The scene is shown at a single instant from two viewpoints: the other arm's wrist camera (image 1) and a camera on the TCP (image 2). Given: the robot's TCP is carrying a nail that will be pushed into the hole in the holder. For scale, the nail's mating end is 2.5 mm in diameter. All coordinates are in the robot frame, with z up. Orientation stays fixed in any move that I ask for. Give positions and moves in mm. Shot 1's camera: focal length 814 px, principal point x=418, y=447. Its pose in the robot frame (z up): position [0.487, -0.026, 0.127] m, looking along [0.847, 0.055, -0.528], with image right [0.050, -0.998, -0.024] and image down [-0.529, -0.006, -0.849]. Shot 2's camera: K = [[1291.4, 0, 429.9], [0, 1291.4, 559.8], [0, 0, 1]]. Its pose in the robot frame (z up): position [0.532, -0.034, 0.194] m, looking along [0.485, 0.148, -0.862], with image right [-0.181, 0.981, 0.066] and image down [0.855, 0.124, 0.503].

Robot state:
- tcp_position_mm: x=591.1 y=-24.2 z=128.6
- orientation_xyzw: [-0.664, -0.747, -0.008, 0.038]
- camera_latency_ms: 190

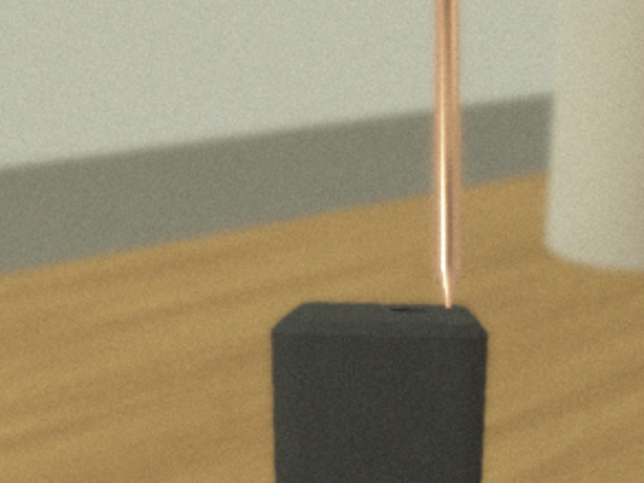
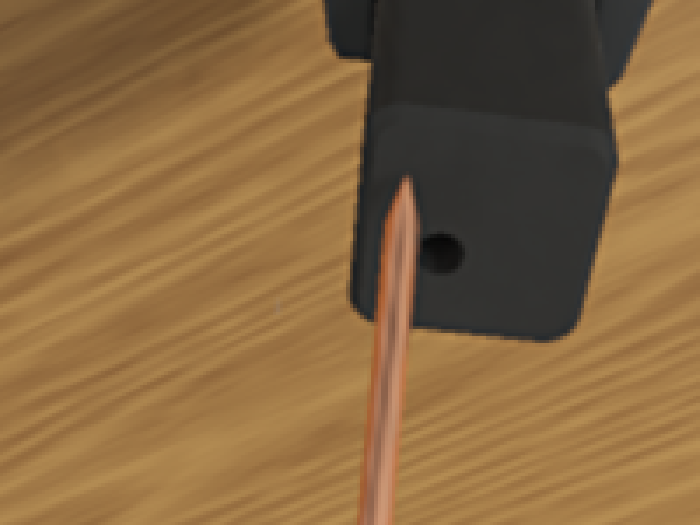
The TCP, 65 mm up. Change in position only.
x=0.0 y=0.0 z=65.0
